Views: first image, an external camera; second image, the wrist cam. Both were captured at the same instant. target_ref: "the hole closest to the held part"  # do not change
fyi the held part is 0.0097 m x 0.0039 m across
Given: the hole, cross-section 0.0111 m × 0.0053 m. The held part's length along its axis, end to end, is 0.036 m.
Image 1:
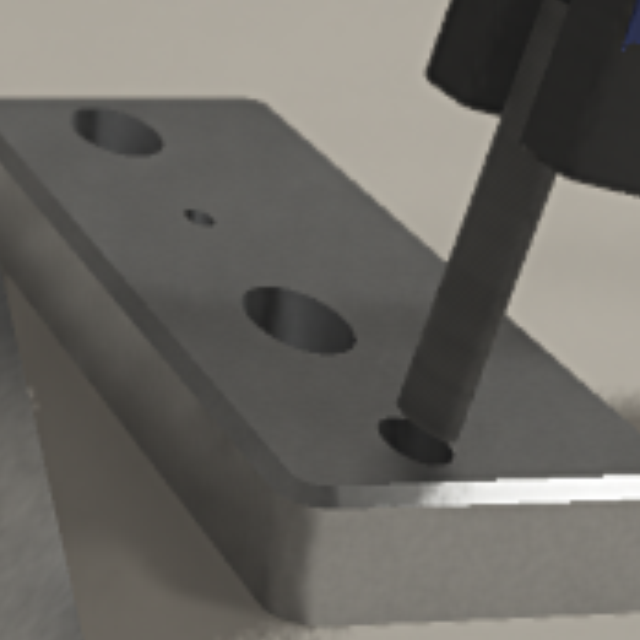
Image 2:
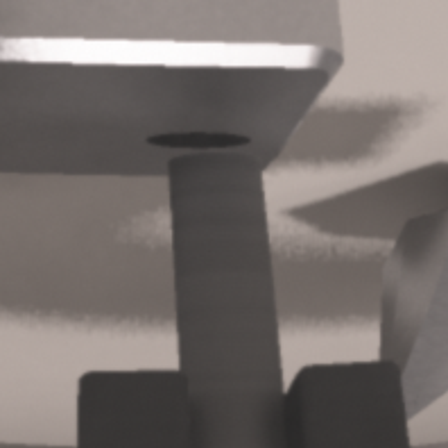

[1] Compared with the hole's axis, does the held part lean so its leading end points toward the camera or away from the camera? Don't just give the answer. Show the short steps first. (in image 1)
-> If it were straight, the held part would be seen about 70° from end-on
It's seen about 76° from end-on
Its rear end leans 76 - 70 = 6° away from the camera, so its leading end points toward the camera
Answer: toward
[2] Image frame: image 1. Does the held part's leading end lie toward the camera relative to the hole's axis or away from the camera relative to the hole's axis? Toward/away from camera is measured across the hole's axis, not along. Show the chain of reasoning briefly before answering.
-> Image 1: leading end at [426, 421], hole at [415, 441]
Image 2: leading end at [214, 161], hole at [198, 140]
Let g be the gap along the axis, d the offset away from image 1's camera, and s the offset to the right in image 1
s ≈ 0.7 mm
In image 1 it looks 1.7 mm out along the axis: 0.94 g + 0.35 d = 1.7
In image 2 it looks 1.5 mm across the axis (right is positive): -0.84 d + 0.54 s = 1.5
Solving: g = 2.3 mm, d = -1.3 mm
Answer: toward
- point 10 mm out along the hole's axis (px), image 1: [429, 327]
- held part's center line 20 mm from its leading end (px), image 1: [510, 195]
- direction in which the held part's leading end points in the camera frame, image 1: [-0.30, 0.89, 0.35]
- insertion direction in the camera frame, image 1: [-0.07, 0.90, 0.42]
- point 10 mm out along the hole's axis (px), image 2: [201, 235]
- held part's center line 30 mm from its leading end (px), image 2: [236, 444]
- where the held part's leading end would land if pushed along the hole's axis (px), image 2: [213, 140]
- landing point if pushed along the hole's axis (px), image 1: [423, 447]
